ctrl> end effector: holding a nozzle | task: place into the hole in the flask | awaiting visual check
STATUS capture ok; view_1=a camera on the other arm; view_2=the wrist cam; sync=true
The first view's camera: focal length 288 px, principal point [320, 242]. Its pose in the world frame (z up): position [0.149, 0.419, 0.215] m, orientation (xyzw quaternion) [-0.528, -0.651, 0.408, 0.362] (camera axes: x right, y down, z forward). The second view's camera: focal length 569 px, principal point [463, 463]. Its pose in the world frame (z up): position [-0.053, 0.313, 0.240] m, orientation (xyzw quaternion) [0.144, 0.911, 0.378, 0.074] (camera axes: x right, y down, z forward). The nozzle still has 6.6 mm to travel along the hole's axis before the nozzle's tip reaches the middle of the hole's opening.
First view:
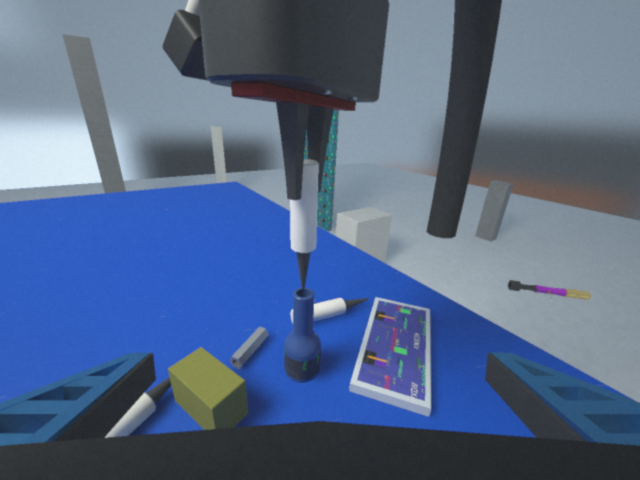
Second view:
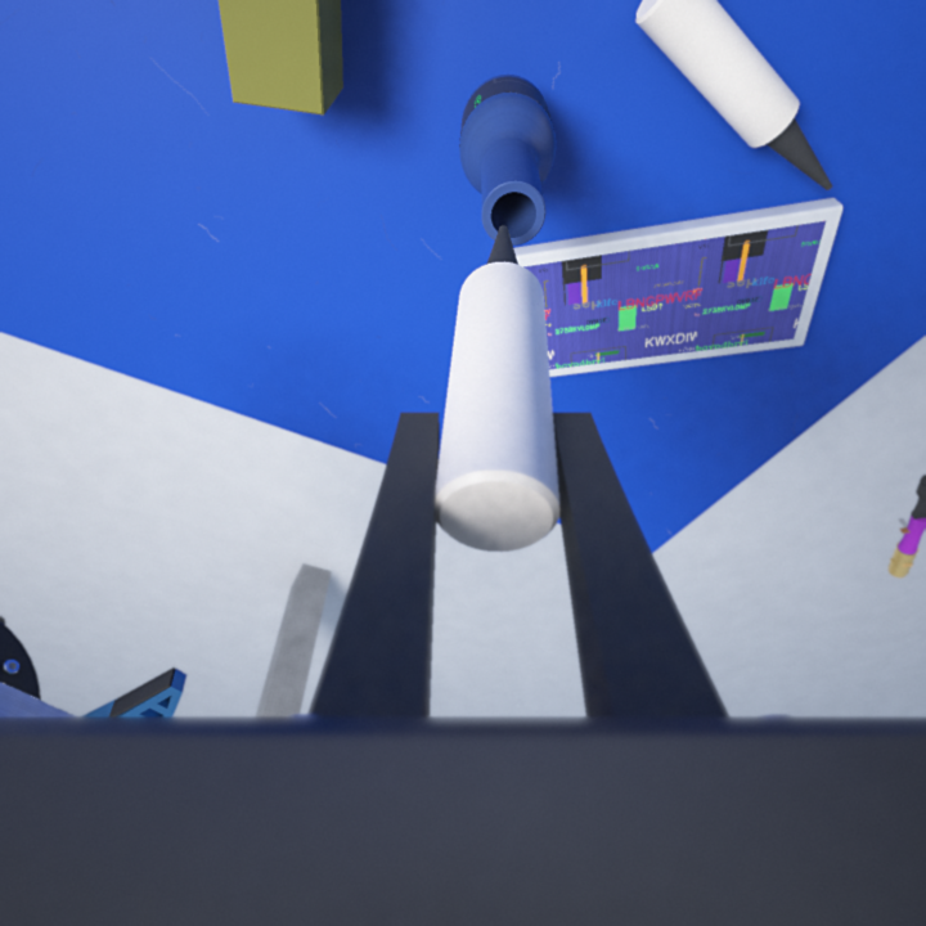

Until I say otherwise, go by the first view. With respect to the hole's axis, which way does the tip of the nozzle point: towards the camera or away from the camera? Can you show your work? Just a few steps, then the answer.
If it were straight, the nozzle would be seen about 57° from end-on
It's seen about 55° from end-on
Its tail end leans 57 - 55 = 2° towards the camera, so its tip points away from the camera
Answer: away

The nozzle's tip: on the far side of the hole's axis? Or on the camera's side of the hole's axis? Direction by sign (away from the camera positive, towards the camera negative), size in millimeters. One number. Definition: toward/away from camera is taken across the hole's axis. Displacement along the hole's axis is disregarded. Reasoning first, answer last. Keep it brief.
The first view: tip at [303, 288], hole at [303, 292]
The second view: tip at [503, 229], hole at [513, 215]
Let g be the gap along the axis, d the offset away from the first view's camera, and s the offset to the right in the first view
s ≈ -0.5 mm
In the first view it looks 3.7 mm out along the axis: 0.83 g + 0.56 d = 3.7
In the second view it looks -3.0 mm across the axis (right is positive): 0.92 d + 0.38 s = -3.0
Solving: g = 6.5 mm, d = -3.1 mm
Answer: -3.1

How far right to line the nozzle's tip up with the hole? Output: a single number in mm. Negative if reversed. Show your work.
Tip at [303, 288], hole at [303, 292]
Gap along the axis ≈ 6.6 mm
Pushed straight in, it lands at [303, 295]
Its miss has a component of 0.6 px left
Scale that way ≈ 1.25 px/mm
Offset = 0.6 / 1.25 = 0.5 mm
Answer: 0.5

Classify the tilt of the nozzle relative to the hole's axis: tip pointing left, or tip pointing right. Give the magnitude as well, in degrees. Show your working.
Tip at [303, 288]
50 mm back along its center line: [303, 230]
If it were straight, that would be at [304, 229]
The difference has a component of 0.8 px left
At about 1.4 px/mm, that's 0.8 / 1.4 = 0.6 mm
Its tail end leans asin(0.6 / 50) = 1° that way, so its tip points right
Answer: right, 1°
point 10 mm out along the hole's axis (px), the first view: [303, 282]
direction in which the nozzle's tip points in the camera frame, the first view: [-0.03, 0.90, 0.44]
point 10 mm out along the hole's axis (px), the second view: [514, 231]
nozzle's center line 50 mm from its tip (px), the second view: [500, 335]
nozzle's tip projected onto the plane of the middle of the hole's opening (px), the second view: [502, 219]
